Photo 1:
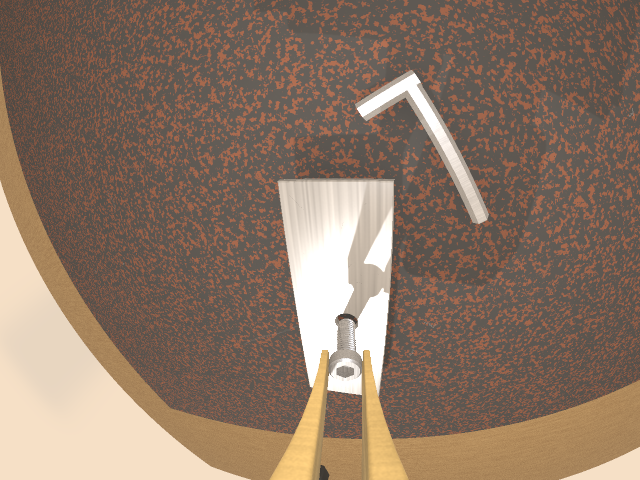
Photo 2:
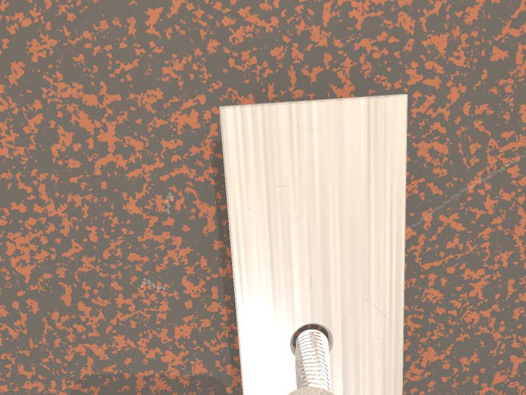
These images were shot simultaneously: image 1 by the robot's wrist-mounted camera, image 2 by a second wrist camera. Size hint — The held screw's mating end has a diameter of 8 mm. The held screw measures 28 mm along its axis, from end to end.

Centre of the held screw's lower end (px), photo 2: (312, 341)
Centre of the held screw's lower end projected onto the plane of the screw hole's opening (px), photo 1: (346, 323)
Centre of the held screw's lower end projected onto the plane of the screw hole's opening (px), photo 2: (311, 340)
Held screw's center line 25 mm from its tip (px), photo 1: (345, 365)
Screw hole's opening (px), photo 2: (311, 342)
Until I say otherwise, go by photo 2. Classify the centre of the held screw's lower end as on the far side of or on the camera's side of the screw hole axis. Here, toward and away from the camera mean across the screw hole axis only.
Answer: Camera's side
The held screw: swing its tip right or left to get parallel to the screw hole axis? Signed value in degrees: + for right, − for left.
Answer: -11
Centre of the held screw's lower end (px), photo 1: (346, 325)
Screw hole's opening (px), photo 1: (346, 322)
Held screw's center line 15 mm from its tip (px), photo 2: (312, 385)
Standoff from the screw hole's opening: 0.9 mm
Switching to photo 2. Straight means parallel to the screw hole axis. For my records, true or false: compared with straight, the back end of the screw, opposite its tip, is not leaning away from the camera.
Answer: False
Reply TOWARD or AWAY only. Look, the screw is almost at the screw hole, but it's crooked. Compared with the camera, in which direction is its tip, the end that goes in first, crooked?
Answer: TOWARD
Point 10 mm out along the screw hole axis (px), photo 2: (319, 366)
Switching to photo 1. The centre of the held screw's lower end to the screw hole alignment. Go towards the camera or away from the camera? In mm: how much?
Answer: Towards, 0.8 mm
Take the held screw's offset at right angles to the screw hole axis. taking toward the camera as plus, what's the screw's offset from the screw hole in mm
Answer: -0.8 mm
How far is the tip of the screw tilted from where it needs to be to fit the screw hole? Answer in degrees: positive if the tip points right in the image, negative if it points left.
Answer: -9°
